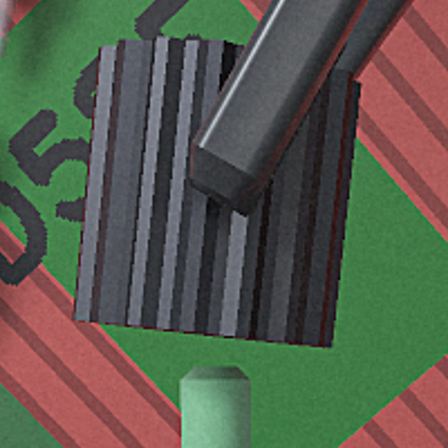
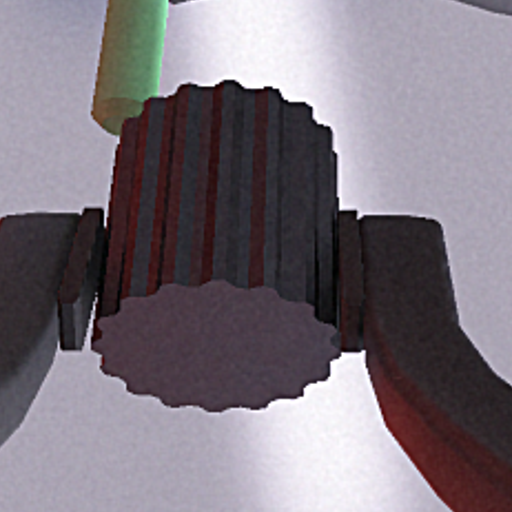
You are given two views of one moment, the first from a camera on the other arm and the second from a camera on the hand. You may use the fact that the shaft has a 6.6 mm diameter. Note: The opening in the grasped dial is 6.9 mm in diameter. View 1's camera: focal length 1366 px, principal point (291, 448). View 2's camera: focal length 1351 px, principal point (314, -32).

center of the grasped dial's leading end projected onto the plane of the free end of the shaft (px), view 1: (202, 364)
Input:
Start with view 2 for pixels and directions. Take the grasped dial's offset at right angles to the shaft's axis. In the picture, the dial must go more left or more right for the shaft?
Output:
More left
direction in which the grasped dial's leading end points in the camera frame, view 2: [0.00, -0.69, 0.72]
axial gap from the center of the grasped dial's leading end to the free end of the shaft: 3 mm
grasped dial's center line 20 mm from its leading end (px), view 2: (217, 327)
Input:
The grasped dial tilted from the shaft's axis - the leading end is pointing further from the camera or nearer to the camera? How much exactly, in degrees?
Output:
further, 6.3°
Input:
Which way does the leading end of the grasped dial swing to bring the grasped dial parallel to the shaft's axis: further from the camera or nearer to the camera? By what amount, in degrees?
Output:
nearer, 6.3°
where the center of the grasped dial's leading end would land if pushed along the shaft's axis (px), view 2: (228, 131)
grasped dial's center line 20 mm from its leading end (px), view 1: (227, 99)
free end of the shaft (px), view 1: (215, 366)
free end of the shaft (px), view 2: (121, 126)
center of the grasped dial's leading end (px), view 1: (202, 334)
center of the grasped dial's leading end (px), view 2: (227, 152)
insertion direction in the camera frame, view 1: [0.00, 1.00, 0.05]
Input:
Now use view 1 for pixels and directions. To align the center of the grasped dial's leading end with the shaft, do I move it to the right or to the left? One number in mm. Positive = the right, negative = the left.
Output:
1
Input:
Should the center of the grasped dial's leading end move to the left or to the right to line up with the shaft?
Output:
right
